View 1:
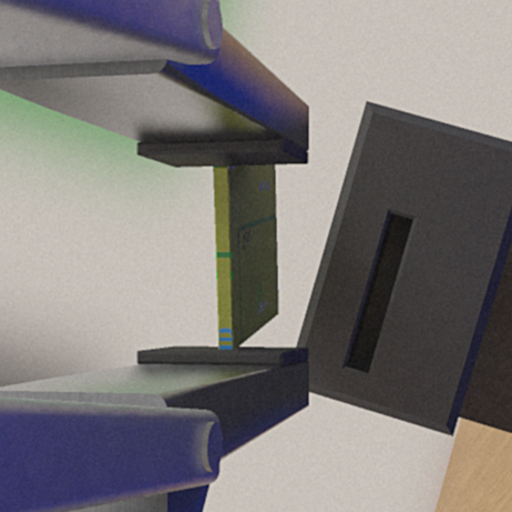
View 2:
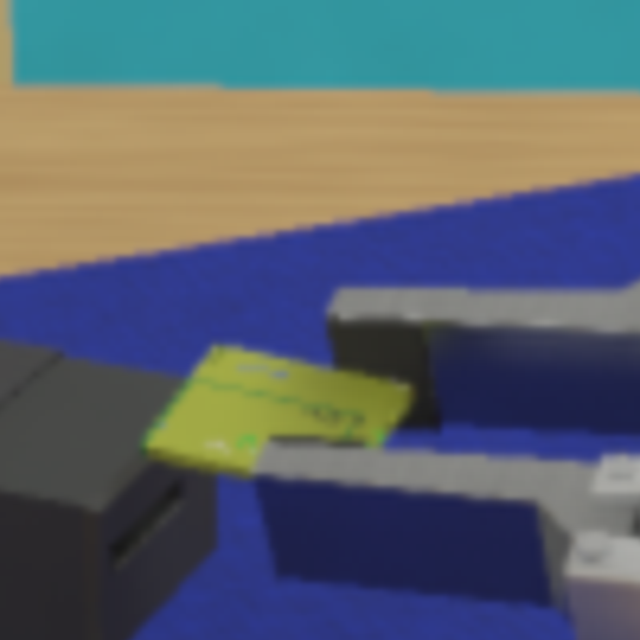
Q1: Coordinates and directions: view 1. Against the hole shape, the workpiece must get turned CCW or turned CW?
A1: CW

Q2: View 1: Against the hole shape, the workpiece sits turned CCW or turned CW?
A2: CCW

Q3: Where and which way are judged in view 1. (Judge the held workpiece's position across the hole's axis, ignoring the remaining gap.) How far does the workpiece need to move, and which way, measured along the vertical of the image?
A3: 8.8 mm toward the bottom

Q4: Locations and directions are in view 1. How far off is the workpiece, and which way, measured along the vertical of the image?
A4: 8.8 mm toward the top

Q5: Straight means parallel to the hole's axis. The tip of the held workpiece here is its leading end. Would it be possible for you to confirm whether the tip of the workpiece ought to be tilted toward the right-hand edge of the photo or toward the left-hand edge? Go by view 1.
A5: It ought to be tilted toward the left-hand edge.

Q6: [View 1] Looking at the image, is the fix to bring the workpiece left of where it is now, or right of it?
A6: The fix is to bring it right.

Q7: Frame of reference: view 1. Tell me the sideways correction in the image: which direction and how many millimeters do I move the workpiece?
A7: Right, 17.0 mm

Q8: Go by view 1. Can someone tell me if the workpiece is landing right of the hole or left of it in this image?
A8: It's landing left of it.

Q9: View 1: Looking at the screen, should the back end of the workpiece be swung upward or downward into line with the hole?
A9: upward
